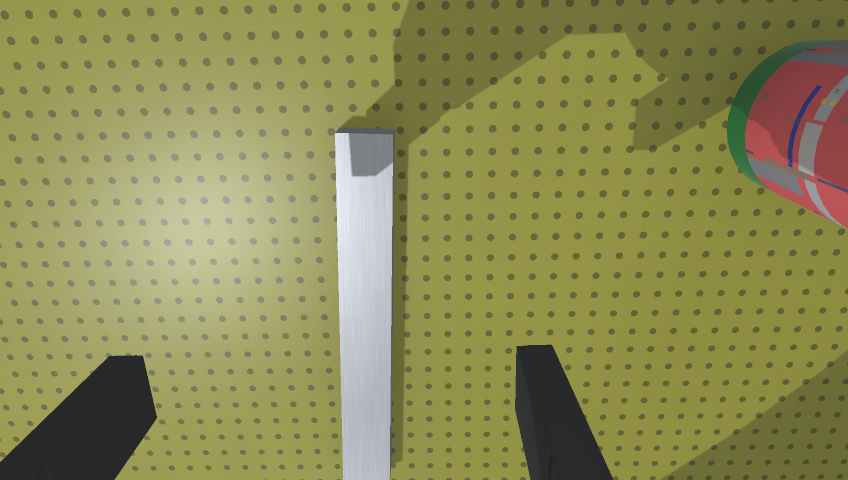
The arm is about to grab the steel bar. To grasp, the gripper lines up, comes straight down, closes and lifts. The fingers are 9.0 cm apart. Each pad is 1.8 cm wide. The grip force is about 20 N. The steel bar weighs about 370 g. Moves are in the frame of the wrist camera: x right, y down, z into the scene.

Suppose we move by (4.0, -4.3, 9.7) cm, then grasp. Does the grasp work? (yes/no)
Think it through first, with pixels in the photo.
Open fingertips: (357, 222) and (577, 216)
Their height above the table: 1.0 cm
Way in: a finger hits the steel bar at (357, 244).
Answer: no
